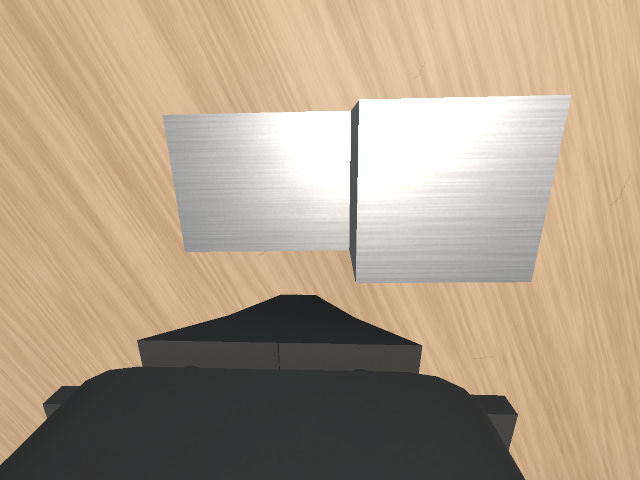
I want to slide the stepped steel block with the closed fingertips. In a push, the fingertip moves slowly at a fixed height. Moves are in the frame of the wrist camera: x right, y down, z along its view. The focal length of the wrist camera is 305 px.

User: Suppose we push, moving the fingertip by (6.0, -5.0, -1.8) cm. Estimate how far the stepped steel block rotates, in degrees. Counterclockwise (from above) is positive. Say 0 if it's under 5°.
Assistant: 51

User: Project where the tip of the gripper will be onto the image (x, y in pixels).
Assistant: (484, 163)

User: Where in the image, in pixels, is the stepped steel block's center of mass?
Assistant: (370, 185)

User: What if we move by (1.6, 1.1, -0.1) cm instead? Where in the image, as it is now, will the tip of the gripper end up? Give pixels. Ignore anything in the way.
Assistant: (342, 340)

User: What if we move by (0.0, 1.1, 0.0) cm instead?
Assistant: (298, 336)

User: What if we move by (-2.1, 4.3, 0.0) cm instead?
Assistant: (243, 424)

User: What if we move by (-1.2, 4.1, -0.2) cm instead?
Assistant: (266, 420)
